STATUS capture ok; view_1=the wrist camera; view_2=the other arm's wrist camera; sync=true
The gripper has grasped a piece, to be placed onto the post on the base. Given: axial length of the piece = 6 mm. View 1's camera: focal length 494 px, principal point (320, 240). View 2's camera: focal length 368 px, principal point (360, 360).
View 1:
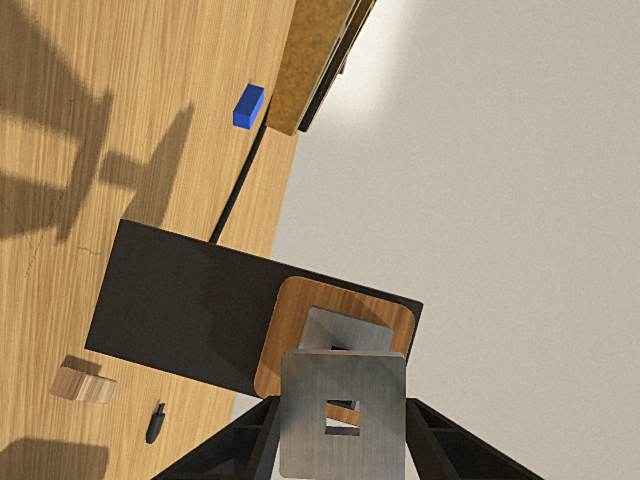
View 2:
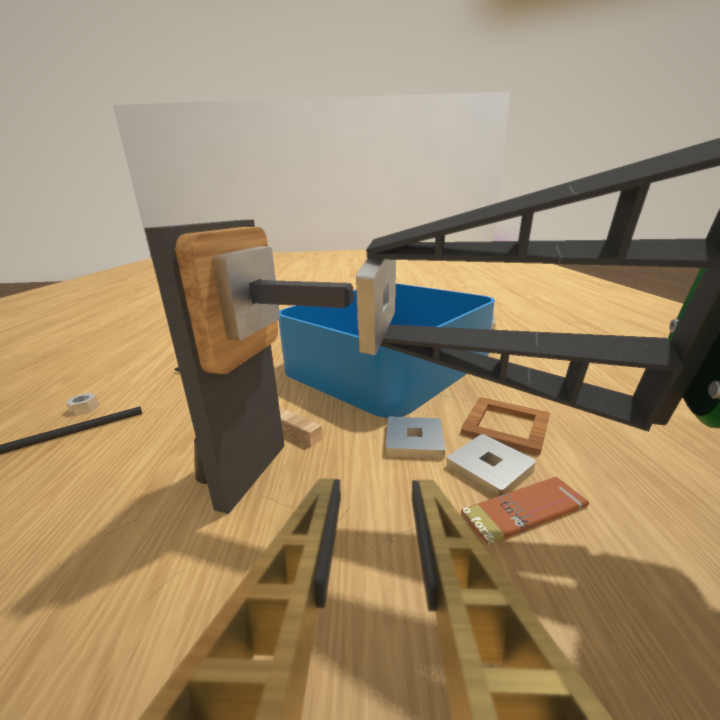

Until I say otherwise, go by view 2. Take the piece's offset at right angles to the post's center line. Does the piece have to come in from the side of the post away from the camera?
Yes

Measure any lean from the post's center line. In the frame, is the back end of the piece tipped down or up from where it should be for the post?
down

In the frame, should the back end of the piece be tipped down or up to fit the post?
up

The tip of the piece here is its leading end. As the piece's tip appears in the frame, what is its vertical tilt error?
Tip tilted up

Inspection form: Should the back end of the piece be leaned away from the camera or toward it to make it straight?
The back end should be leaned 2° toward the camera.

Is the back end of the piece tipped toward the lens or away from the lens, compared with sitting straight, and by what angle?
Away from the lens, 2°
